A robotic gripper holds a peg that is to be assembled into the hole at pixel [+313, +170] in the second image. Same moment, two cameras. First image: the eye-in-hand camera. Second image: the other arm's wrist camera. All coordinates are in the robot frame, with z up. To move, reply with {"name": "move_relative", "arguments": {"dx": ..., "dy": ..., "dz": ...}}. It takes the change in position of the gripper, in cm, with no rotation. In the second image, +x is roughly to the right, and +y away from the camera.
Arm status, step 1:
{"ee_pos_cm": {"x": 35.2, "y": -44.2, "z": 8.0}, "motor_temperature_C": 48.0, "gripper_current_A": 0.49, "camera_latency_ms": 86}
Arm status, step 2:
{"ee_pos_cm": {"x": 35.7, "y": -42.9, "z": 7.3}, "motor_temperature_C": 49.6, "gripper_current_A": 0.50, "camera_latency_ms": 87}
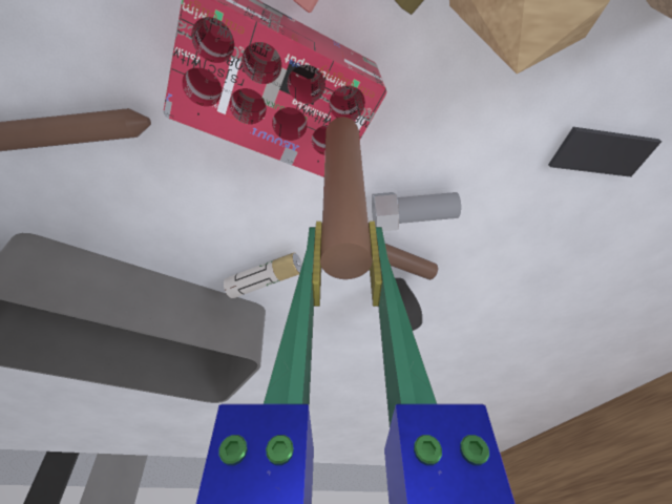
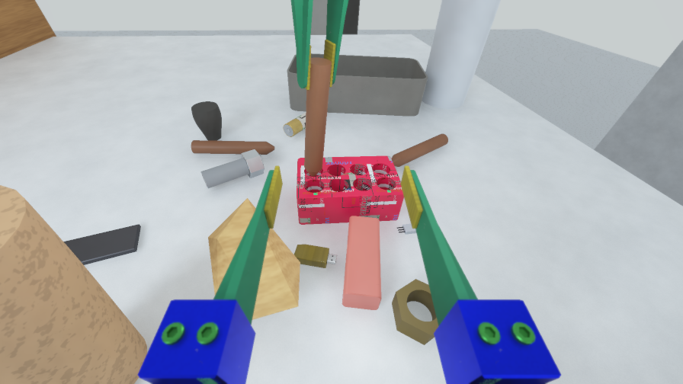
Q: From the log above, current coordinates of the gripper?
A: {"x": 35.7, "y": -42.9, "z": 7.3}
